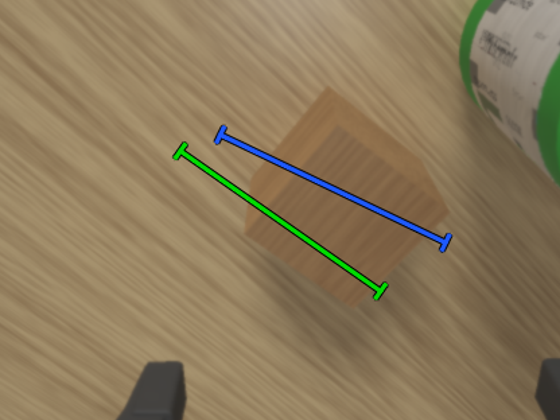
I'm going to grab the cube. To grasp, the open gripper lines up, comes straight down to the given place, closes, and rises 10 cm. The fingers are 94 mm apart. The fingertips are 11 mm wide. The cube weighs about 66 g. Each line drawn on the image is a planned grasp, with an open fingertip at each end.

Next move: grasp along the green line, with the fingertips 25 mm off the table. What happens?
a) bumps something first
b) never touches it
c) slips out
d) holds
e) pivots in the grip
d
